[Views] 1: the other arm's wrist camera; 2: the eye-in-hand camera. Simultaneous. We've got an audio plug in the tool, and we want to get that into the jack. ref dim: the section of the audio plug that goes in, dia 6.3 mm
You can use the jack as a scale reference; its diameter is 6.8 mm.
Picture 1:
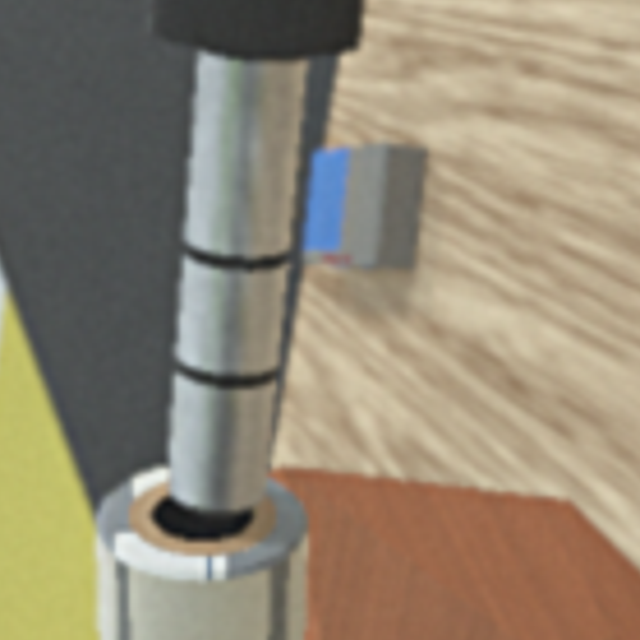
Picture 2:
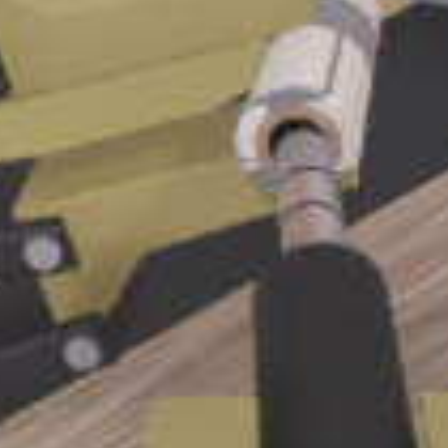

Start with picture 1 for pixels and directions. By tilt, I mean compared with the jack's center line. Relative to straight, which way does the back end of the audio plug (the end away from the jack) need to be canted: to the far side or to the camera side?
Camera side
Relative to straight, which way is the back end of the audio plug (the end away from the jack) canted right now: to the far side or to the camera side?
Far side
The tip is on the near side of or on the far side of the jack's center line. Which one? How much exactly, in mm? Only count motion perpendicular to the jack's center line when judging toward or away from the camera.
far side, 0.5 mm
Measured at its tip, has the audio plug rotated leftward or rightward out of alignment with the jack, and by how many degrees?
Leftward, 4°
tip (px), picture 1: [215, 503]
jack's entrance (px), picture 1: [202, 515]
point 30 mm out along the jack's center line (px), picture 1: [202, 64]
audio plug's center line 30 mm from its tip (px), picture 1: [254, 37]
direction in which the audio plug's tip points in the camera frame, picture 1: [-0.07, 0.94, 0.32]
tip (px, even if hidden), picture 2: [304, 153]
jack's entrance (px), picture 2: [297, 144]
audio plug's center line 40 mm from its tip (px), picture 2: [327, 363]
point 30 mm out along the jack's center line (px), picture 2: [264, 281]
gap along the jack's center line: 0.6 mm
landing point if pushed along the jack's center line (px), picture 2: [304, 150]
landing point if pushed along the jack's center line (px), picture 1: [215, 511]
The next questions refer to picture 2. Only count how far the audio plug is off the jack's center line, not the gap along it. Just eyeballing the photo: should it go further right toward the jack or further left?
It should go further left.
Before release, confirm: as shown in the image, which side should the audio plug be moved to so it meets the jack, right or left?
Left
